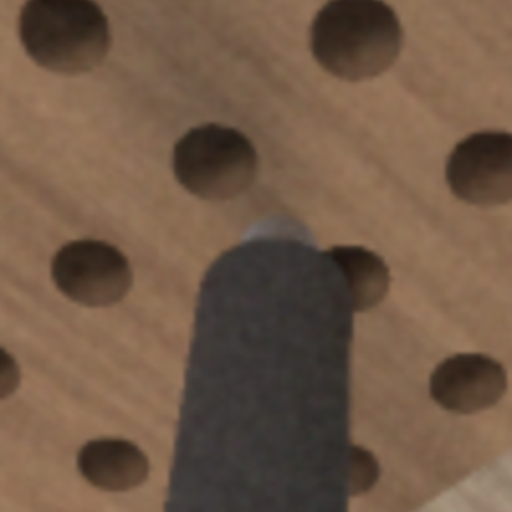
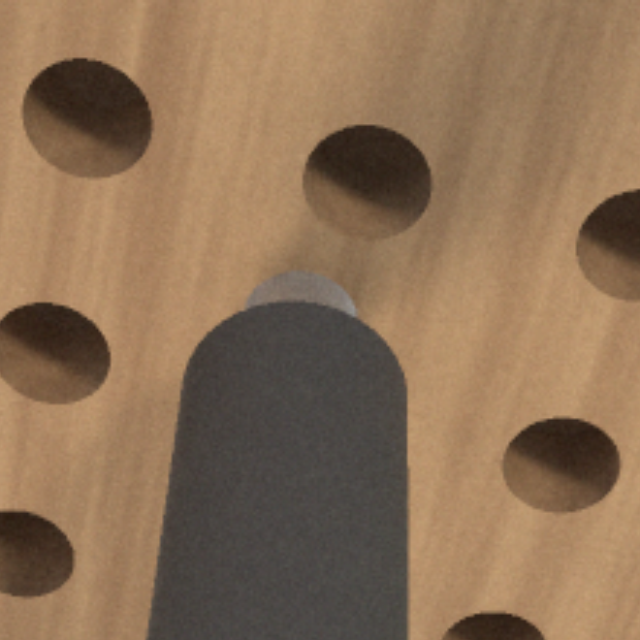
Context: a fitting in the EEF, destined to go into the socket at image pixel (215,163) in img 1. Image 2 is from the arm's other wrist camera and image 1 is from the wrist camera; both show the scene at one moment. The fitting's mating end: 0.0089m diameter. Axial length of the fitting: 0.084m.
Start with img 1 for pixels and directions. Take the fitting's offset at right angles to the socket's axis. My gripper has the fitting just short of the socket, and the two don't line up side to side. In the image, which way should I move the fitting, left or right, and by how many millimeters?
Left, 8 mm
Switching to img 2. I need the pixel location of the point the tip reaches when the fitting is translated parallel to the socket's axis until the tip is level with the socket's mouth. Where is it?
(300, 314)
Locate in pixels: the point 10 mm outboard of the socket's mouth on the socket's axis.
(359, 257)
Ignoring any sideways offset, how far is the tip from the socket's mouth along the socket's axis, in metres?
0.001 m
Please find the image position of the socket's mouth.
(367, 183)
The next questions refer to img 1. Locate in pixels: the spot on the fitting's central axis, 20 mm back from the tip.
(270, 355)
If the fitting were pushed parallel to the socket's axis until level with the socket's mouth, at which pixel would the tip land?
(280, 246)
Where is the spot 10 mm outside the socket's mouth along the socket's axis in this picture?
(207, 216)
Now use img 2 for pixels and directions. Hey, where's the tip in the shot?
(300, 319)
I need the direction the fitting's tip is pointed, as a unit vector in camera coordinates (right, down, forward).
[0.03, -0.69, 0.73]
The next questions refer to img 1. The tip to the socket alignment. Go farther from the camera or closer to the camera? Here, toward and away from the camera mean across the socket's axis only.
Closer
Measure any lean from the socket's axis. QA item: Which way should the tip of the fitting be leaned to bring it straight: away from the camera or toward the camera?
The tip should be leaned 2.6° toward the camera.
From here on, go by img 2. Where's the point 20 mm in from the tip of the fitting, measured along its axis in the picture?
(289, 473)
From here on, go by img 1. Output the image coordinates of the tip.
(279, 249)
